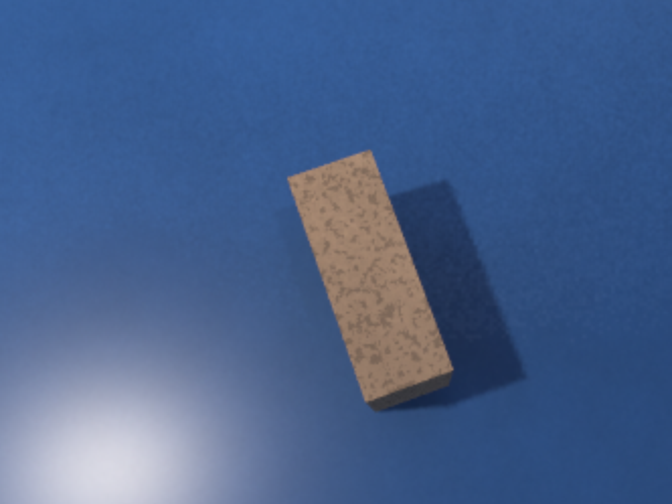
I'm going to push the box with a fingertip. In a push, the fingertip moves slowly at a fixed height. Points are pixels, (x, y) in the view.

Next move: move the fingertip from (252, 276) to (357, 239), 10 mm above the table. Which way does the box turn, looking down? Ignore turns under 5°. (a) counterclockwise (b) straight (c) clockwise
c
